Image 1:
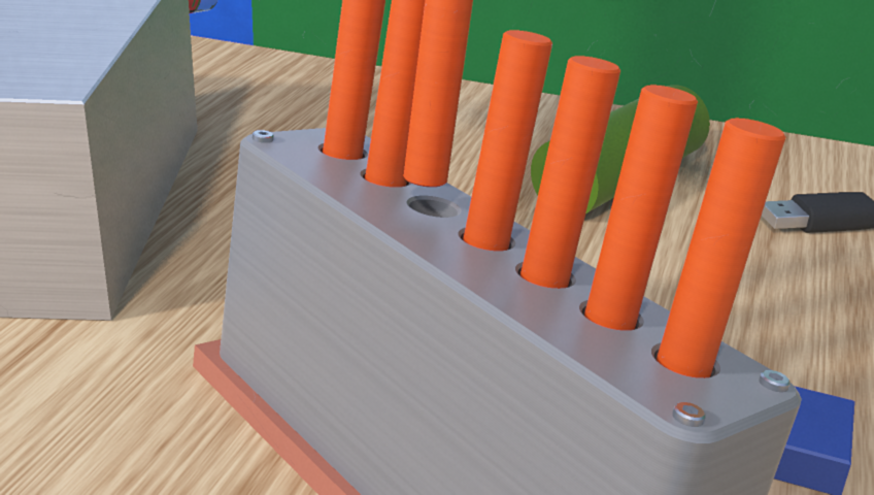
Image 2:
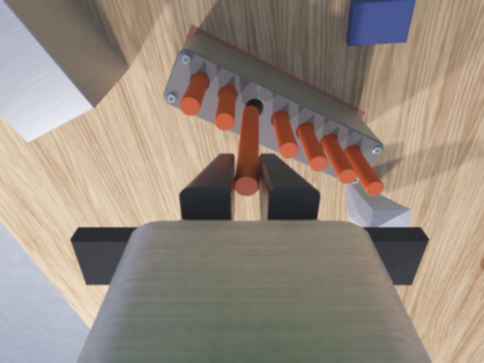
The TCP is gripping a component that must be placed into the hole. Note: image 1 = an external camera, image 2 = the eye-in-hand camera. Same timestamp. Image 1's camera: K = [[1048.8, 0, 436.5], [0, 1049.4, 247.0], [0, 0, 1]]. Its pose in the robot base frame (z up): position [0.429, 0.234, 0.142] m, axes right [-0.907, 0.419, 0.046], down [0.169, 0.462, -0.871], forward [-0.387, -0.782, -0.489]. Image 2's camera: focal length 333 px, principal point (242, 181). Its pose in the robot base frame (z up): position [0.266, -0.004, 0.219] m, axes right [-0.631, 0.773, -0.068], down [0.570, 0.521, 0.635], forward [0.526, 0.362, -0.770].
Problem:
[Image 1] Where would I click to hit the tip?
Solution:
(425, 180)
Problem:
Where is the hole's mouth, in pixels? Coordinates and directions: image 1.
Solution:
(434, 206)
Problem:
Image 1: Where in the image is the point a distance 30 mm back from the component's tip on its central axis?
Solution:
(443, 42)
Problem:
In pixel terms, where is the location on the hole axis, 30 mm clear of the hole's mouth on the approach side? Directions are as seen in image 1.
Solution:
(458, 73)
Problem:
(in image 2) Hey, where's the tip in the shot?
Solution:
(250, 113)
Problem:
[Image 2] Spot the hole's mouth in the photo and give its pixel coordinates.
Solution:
(254, 107)
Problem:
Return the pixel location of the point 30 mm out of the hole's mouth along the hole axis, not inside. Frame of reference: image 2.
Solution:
(256, 126)
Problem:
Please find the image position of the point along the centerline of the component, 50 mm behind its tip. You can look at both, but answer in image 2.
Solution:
(248, 151)
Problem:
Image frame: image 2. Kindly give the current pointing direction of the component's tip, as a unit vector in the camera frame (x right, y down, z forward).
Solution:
[0.04, -0.52, 0.85]
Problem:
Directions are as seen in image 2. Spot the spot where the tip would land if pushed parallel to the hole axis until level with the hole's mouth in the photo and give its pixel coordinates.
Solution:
(250, 109)
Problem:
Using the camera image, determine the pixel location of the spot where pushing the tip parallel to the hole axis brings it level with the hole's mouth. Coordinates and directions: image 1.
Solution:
(421, 204)
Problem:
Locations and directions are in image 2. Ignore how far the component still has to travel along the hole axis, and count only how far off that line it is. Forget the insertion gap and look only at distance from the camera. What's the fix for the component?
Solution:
Move it toward the camera.
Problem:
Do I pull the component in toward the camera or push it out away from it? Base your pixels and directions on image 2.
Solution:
Pull it in toward the camera, 1.2 mm.
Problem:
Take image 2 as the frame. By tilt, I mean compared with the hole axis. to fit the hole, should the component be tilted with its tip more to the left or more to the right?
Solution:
left
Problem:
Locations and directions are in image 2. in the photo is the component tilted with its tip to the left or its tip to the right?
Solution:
right
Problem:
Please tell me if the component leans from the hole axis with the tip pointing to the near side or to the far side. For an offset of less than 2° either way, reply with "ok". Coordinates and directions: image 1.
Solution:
ok
